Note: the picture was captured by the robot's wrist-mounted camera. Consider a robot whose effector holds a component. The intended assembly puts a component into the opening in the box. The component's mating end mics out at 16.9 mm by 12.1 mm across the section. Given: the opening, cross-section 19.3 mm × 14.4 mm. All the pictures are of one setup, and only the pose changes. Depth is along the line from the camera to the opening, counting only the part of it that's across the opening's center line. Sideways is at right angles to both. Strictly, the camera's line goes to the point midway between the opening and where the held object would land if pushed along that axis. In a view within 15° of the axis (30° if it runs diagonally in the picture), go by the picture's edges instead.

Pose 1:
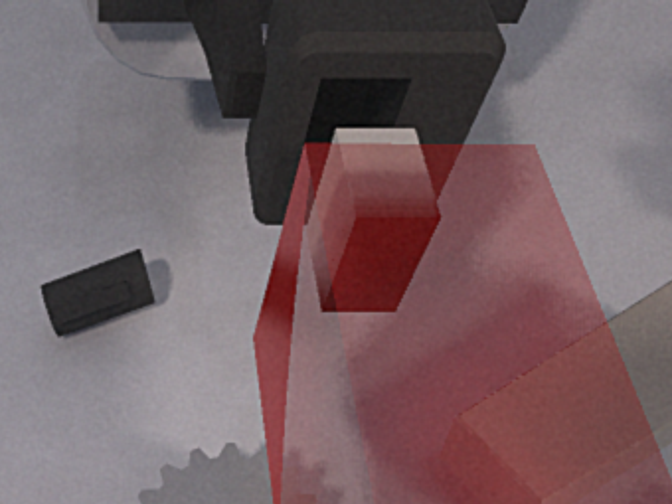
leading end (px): (356, 178)
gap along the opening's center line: 10.1 mm

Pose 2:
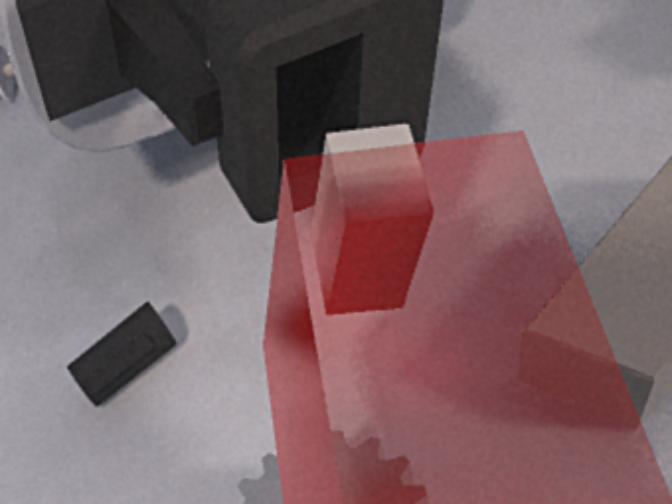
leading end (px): (355, 178)
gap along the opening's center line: 16.1 mm

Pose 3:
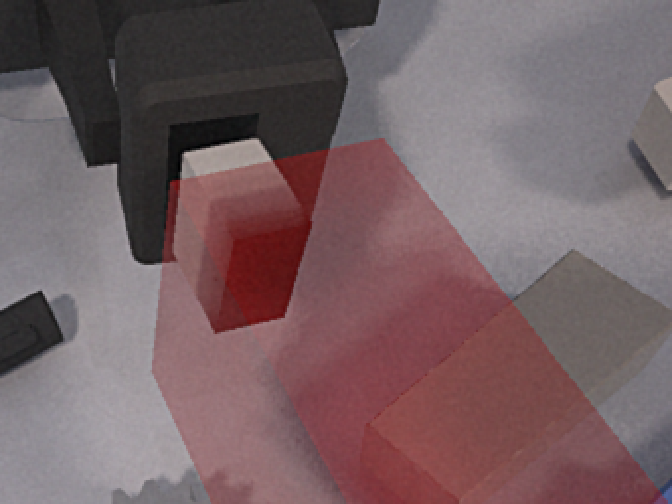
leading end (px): (210, 195)
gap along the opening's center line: 7.3 mm

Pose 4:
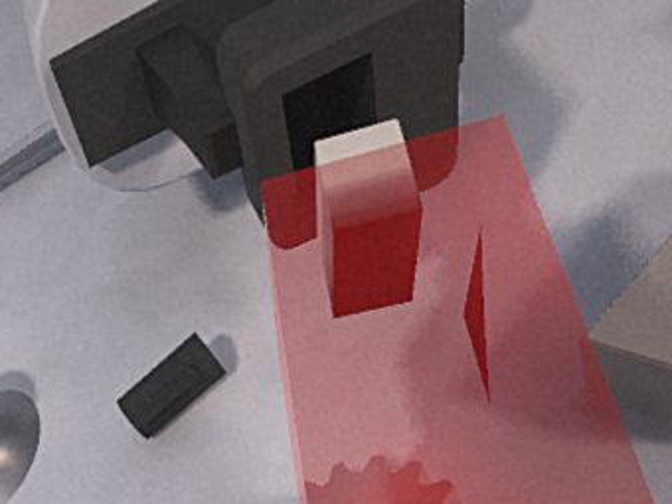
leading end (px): (353, 178)
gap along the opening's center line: 9.3 mm

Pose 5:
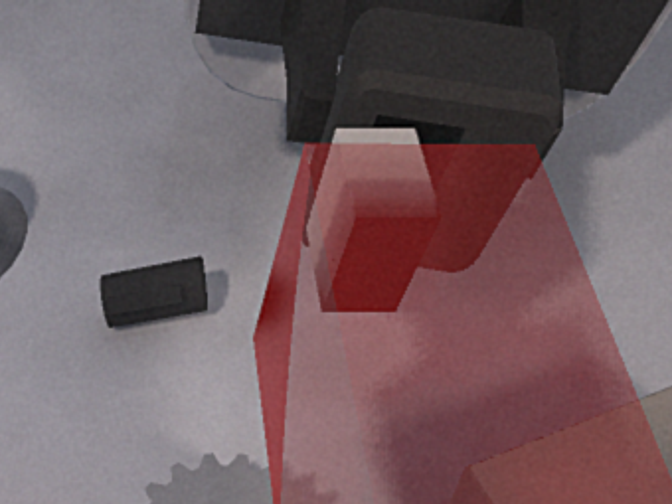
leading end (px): (356, 178)
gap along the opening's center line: 9.3 mm

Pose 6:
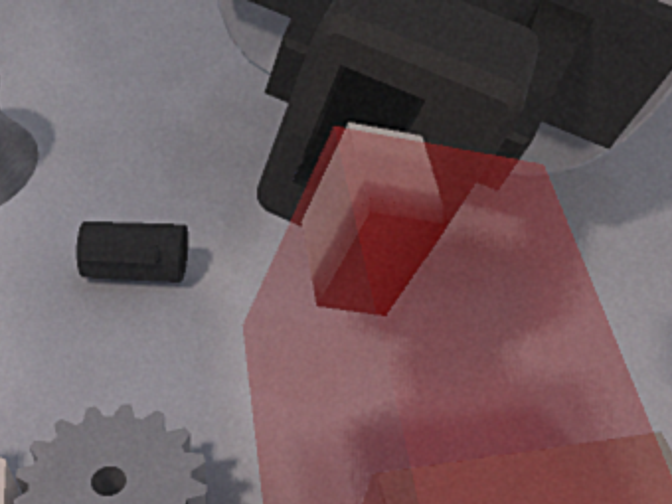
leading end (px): (357, 178)
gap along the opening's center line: 7.2 mm

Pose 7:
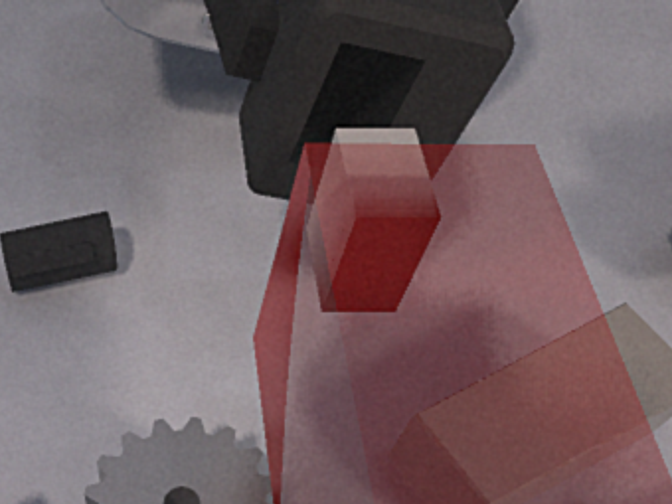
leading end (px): (356, 178)
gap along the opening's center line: 12.3 mm

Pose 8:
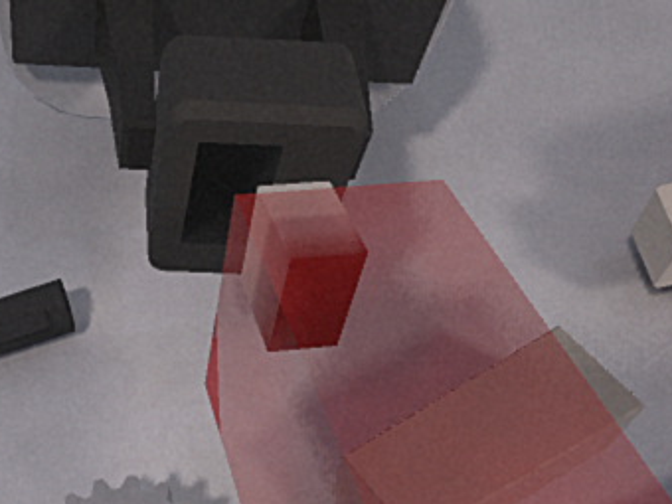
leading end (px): (281, 230)
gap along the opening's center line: 8.2 mm
